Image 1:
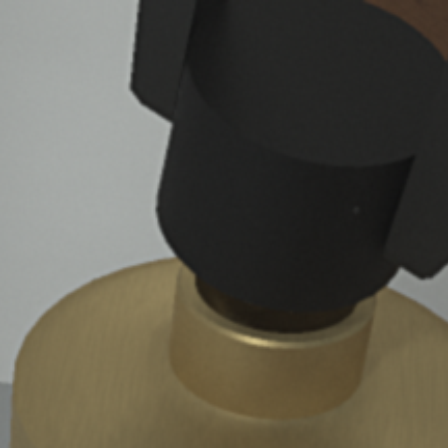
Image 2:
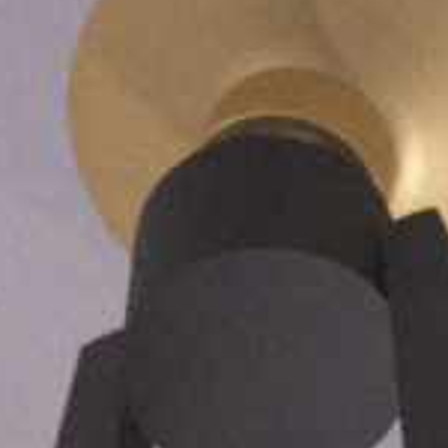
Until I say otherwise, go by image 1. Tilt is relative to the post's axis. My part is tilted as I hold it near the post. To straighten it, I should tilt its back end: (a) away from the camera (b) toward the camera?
a
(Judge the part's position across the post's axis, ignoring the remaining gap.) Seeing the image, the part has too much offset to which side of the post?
The left
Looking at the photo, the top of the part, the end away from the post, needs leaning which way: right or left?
left
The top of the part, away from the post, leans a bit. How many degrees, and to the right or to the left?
5.6° to the right
